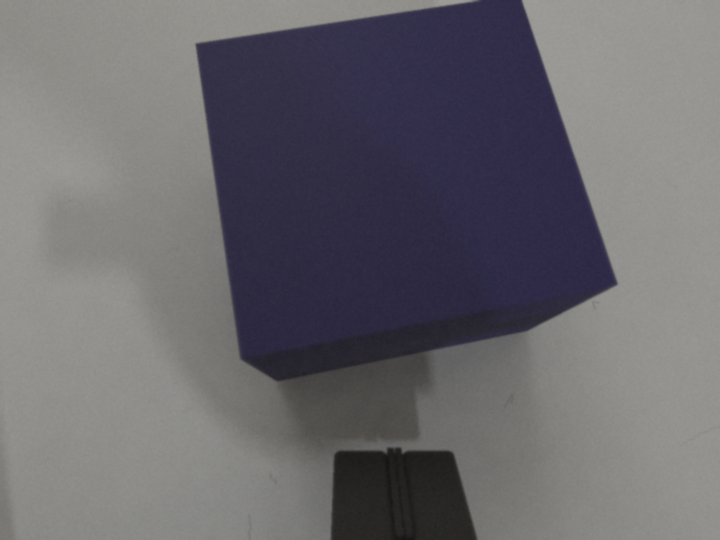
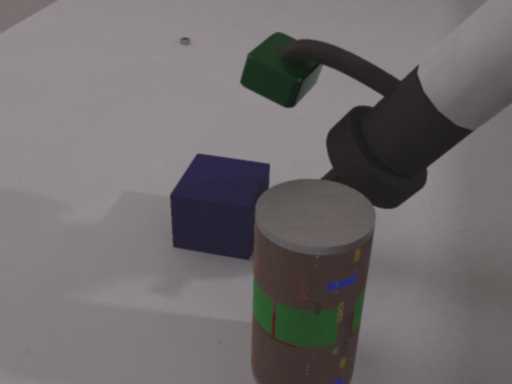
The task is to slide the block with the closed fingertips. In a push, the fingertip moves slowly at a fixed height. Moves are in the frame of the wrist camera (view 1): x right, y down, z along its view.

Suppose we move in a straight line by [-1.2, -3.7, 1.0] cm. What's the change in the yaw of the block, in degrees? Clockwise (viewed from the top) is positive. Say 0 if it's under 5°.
17

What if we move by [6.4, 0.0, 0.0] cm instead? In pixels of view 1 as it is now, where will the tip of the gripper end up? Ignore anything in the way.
[693, 484]
